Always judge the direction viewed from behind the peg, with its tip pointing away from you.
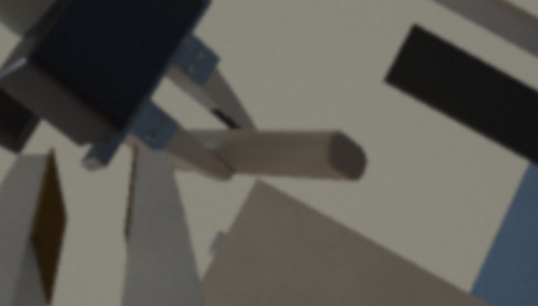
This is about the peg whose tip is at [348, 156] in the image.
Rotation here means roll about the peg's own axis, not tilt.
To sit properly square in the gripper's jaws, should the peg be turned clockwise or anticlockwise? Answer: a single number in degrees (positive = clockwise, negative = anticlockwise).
-12.4
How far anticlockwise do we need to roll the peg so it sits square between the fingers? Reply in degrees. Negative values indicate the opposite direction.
12.4
